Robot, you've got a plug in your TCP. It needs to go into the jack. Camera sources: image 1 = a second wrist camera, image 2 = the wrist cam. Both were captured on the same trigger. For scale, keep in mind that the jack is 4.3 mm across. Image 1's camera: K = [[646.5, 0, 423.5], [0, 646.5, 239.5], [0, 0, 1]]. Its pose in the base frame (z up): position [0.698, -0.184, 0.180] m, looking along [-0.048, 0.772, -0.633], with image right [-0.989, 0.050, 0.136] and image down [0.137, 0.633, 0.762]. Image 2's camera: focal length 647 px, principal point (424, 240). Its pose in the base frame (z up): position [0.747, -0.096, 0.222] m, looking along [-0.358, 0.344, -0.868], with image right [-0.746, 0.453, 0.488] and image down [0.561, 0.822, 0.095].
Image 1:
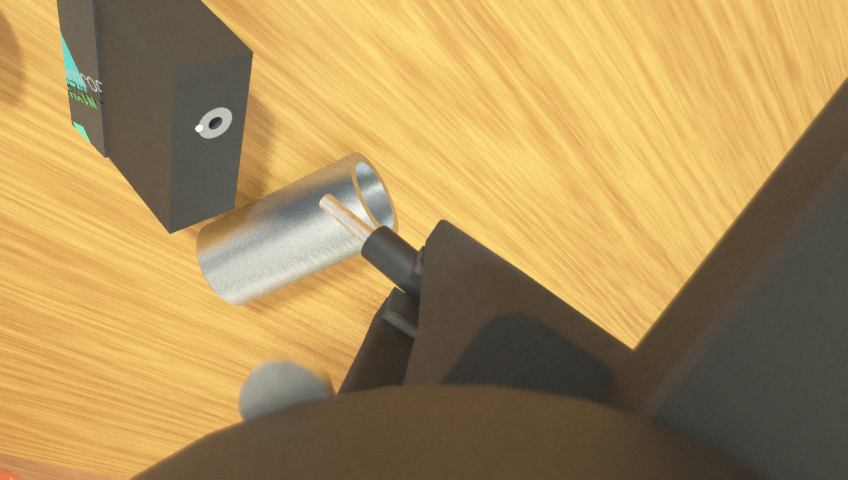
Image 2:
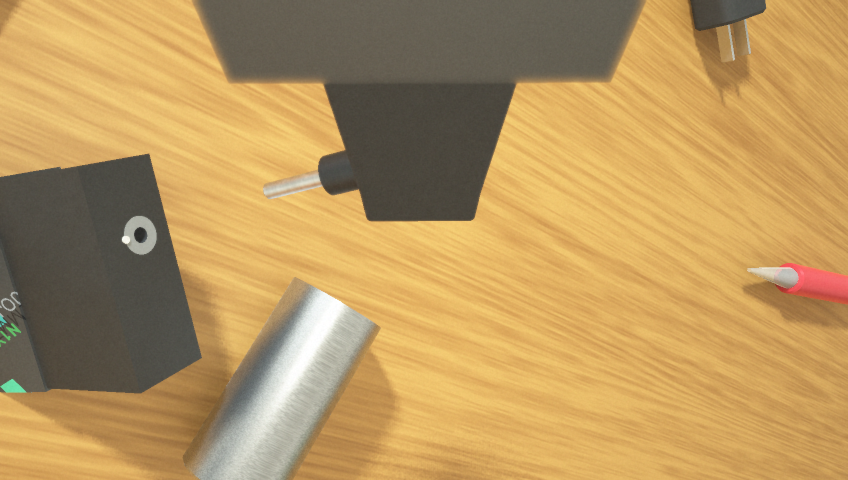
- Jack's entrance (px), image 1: (215, 123)
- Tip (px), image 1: (323, 199)
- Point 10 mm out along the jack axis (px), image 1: (236, 146)
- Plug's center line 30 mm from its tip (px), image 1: (411, 271)
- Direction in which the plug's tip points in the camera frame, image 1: [-0.73, -0.58, 0.36]
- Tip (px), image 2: (266, 191)
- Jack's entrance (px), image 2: (140, 235)
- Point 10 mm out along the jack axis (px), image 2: (167, 232)
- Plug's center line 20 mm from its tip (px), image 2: (337, 173)
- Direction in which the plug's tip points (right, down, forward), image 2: [-0.90, 0.17, 0.40]
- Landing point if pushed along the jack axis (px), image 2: (145, 206)
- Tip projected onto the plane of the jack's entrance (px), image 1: (230, 99)
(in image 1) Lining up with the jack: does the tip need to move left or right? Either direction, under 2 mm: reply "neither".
Left
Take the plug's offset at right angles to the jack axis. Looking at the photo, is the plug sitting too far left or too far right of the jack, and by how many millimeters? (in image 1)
Too far right, 7.2 mm
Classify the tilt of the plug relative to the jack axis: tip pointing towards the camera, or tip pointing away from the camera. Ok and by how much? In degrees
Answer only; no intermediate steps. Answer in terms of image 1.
Away, 2 degrees
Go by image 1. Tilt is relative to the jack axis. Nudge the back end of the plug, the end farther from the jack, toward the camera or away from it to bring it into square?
Away from it
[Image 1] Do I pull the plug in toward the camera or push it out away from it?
Push it out away from the camera, 3.3 mm.
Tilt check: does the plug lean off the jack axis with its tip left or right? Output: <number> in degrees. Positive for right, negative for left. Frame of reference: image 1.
-6
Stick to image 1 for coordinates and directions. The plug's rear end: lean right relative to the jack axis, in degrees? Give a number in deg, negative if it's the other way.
6
